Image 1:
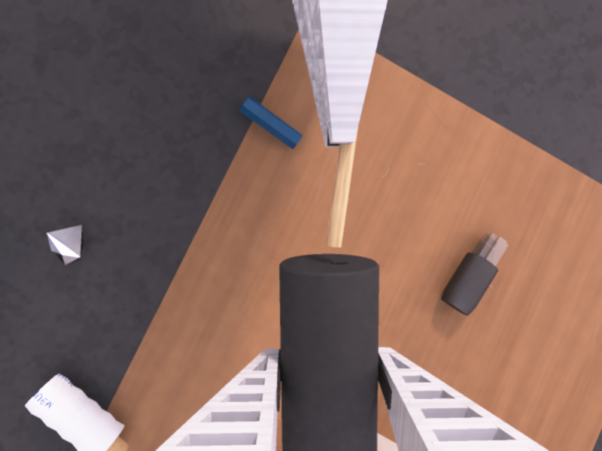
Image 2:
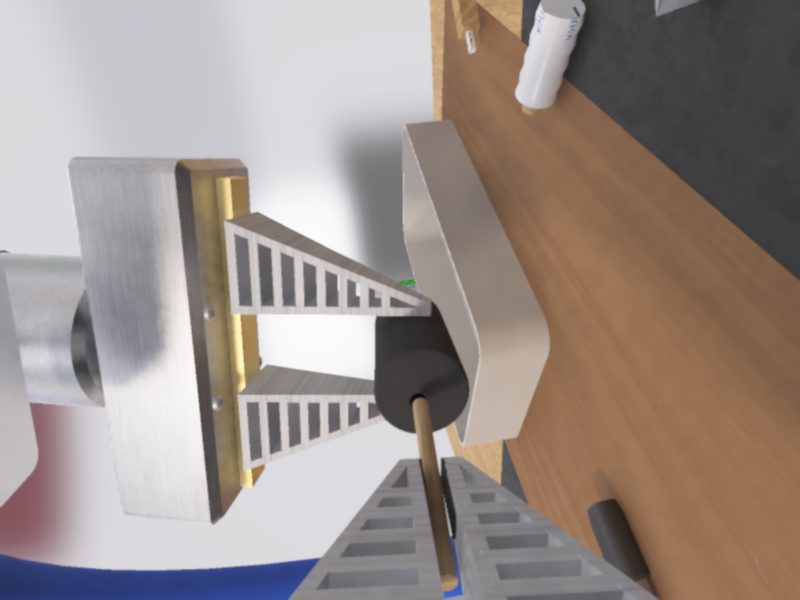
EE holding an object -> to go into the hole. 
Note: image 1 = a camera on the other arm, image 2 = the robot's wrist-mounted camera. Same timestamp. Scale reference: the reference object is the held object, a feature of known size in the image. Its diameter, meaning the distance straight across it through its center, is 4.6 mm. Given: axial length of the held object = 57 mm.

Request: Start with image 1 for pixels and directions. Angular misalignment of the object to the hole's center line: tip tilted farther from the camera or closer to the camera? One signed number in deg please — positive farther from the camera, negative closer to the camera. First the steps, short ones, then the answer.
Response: If it were straight, the object would be seen about 81° from end-on
It's seen about 82° from end-on
Its back end leans 82 - 81 = 1° farther from the camera, so its tip points closer to the camera
Answer: -1
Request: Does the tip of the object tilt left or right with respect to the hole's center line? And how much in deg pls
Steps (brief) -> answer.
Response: Tip at (333, 245)
20 mm back along its center line: (342, 177)
If it were straight, that would be at (333, 177)
The difference has a component of 9.5 px right
At about 3.48 px/mm, that's 9.5 / 3.48 = 2.7 mm
Its back end leans asin(2.7 / 20) = 8° that way, so its tip points left
Answer: 8° left
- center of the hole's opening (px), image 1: (338, 262)
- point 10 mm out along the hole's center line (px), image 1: (338, 229)
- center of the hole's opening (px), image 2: (418, 401)
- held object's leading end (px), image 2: (420, 404)
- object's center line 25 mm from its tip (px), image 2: (429, 464)
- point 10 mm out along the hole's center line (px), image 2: (421, 417)
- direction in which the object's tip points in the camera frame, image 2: [-0.05, -0.41, 0.91]
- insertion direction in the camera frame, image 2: [-0.05, -0.28, 0.96]
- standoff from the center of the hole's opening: 5.0 mm
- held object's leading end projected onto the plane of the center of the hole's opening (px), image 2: (419, 396)
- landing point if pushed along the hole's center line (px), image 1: (333, 262)
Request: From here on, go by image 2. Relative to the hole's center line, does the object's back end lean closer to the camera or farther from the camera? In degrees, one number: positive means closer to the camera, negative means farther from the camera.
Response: -8
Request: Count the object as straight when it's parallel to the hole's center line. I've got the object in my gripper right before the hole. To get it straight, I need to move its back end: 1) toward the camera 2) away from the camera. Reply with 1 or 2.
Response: 1
